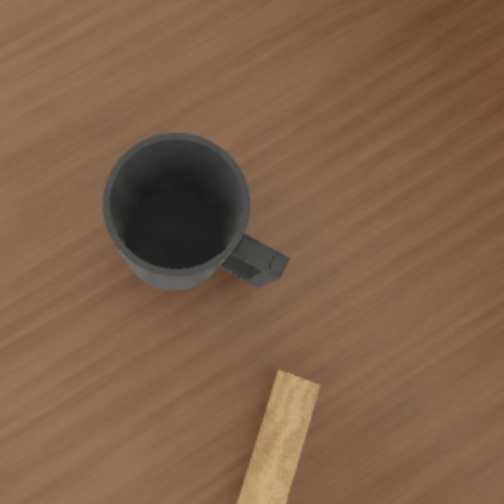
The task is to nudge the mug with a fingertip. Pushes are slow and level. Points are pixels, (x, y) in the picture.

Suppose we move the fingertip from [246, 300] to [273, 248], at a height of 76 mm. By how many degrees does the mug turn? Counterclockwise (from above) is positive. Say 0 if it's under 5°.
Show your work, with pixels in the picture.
In the picture, it goes mostly up.
The center of mass is at [183, 229]. Projected to the push's height, it's at [186, 217].
The push's line passes right of the center of mass.
Pushing up, right of the center of mass, turns it counterclockwise.
Answer: 19
